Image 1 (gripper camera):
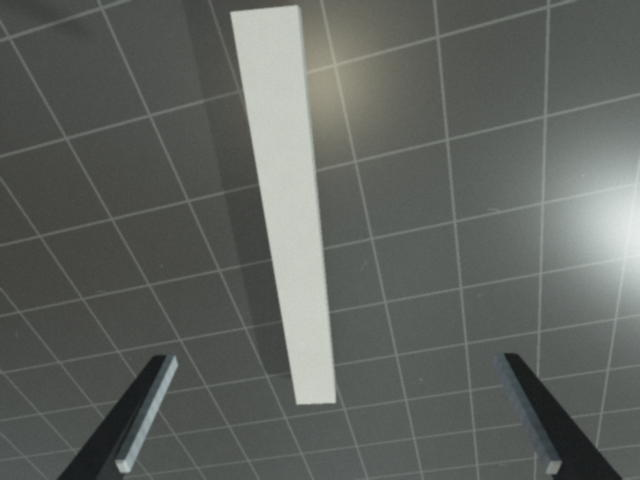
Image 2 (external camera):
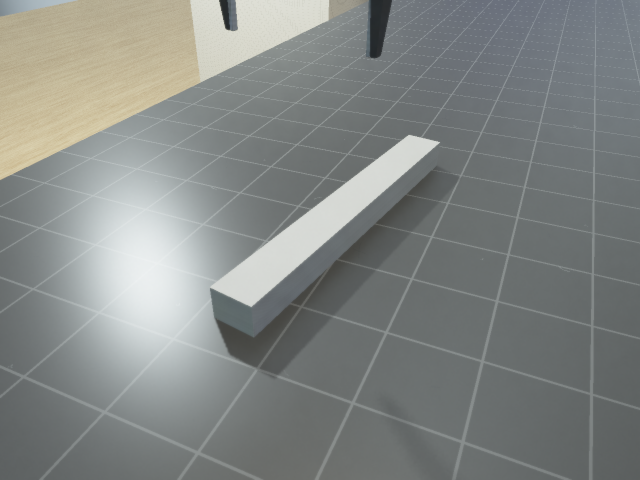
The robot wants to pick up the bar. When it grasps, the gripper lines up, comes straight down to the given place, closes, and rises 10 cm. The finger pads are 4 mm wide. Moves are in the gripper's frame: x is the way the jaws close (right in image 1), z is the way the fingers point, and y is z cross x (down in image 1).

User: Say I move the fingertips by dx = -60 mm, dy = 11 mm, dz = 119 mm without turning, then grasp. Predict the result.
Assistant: A finger hits the bar on the way in.
